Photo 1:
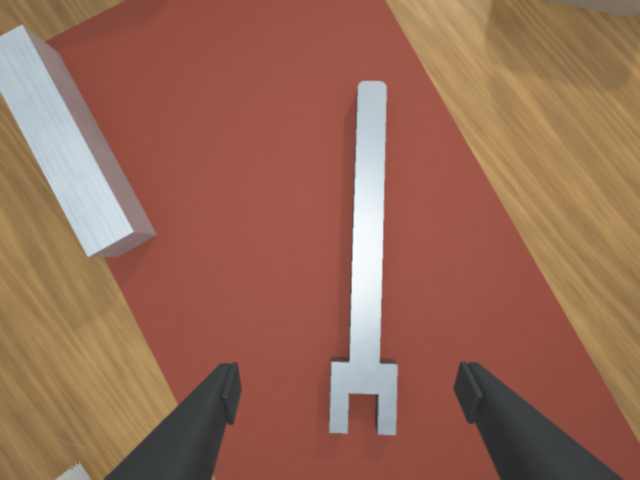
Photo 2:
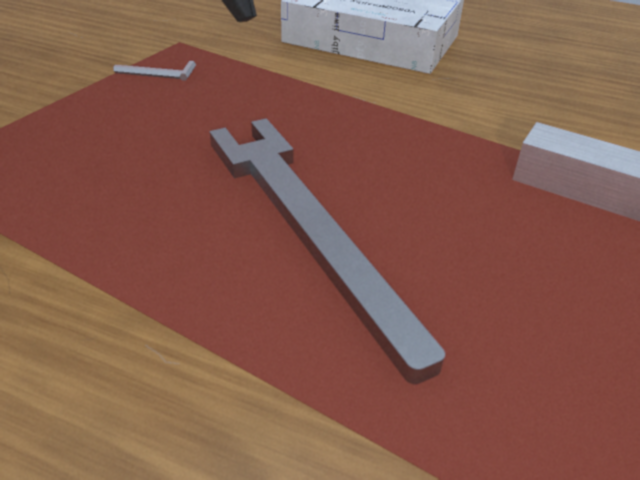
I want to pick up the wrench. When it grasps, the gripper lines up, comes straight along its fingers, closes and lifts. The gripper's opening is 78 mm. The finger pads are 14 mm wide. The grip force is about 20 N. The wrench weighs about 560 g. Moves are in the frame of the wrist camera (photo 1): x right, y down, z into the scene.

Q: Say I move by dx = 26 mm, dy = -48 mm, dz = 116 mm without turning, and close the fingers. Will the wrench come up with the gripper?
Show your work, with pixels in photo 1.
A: Open fingertips: (316, 242) and (424, 241)
Their height above the table: 9 mm
Way in: clear.
The fingers overlap it by 8 mm from their tips.
Width at the pads: 20 mm
Once gripped, the pads press on it head-on.
Weight: about 560 g
Center of mass: (366, 268)
The pads can hold that.
Answer: Yes.
